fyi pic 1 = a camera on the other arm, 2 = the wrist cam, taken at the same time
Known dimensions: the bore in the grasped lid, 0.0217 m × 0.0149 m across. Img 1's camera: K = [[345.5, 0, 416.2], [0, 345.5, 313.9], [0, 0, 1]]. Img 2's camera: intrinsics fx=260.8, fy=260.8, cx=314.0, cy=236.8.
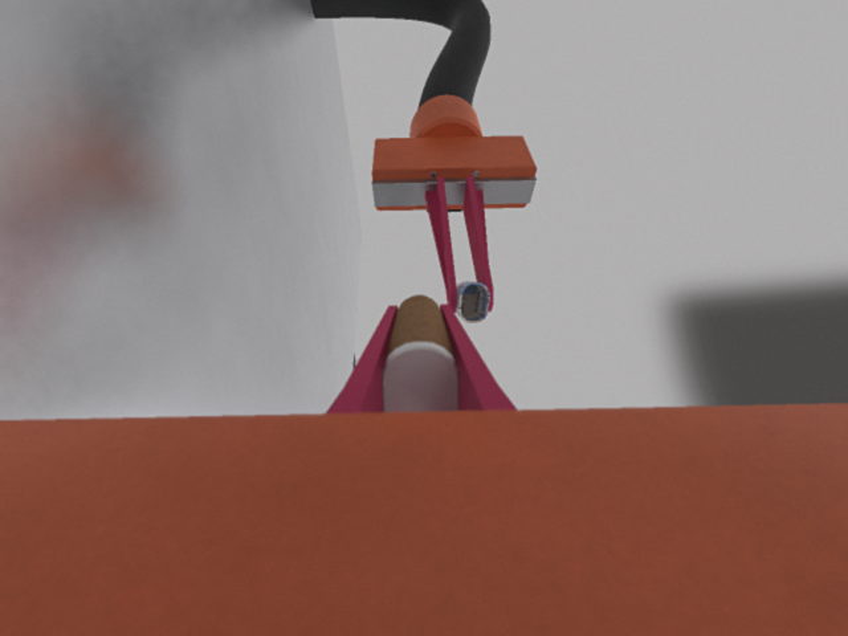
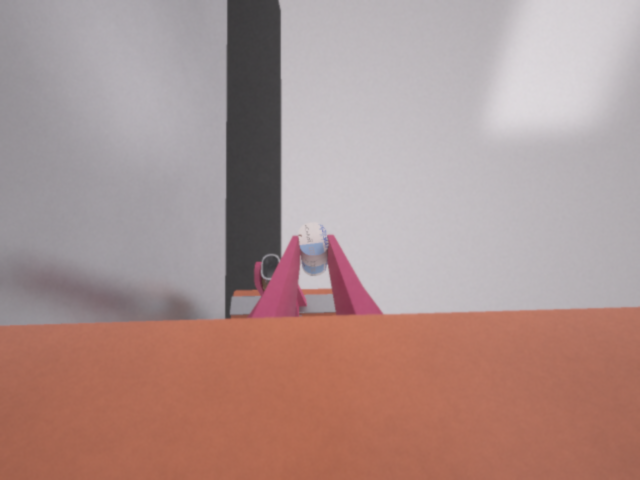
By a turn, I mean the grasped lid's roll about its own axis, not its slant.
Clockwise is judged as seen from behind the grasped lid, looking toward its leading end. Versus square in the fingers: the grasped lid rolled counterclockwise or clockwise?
Counterclockwise

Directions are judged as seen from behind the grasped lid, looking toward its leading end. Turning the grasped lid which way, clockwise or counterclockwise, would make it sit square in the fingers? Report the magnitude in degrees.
6° clockwise

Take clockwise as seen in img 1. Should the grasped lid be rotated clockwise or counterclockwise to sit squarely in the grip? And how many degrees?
6° counterclockwise

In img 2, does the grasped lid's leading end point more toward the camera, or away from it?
Away
